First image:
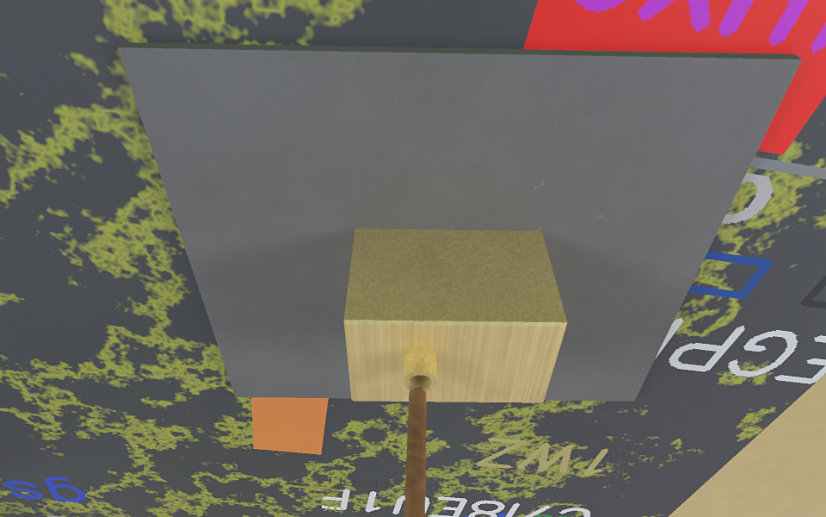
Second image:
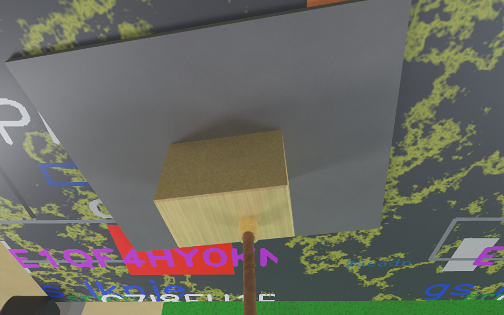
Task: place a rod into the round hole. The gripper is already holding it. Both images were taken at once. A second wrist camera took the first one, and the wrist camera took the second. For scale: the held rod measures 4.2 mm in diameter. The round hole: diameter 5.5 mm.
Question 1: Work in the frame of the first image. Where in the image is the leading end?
(417, 391)
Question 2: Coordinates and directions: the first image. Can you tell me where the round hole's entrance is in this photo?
(420, 382)
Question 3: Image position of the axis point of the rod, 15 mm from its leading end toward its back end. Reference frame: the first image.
(416, 448)
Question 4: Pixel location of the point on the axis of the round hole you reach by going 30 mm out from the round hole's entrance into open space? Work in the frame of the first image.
(421, 509)
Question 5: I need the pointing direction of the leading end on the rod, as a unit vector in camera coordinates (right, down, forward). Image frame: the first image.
[0.03, -0.66, 0.75]
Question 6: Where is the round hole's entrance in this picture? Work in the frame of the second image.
(248, 238)
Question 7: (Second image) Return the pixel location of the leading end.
(248, 233)
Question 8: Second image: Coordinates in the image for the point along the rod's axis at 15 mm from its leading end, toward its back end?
(249, 268)
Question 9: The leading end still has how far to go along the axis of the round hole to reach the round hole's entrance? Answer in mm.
0.2 mm
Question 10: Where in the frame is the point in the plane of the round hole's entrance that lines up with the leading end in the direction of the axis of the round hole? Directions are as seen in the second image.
(248, 233)
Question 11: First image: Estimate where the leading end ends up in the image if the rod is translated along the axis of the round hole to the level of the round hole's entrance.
(417, 390)
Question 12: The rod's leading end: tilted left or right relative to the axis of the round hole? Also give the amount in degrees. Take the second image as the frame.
1.6° left
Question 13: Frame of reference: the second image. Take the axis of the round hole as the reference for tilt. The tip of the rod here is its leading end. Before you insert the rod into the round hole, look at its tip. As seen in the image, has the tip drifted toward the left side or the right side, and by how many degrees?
The left side, 1.6 degrees
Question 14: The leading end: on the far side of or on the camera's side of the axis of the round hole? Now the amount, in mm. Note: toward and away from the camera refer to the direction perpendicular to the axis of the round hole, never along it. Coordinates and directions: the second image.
3.5 mm to the camera's side
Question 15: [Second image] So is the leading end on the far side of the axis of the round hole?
No
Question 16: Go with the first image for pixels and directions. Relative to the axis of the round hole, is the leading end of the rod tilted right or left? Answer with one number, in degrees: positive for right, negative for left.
1.6
